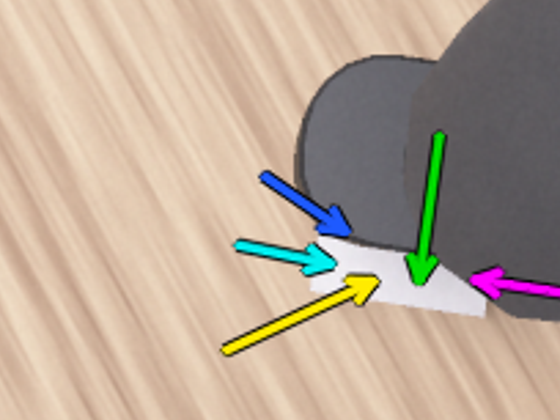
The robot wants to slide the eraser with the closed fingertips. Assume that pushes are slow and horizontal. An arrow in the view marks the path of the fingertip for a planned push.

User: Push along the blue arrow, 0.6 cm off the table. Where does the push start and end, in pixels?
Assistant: From [265, 176] to [345, 231]

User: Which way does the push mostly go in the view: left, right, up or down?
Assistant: right

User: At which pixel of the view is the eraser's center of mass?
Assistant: [400, 268]

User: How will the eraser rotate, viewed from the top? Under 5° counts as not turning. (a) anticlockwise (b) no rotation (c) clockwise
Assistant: b
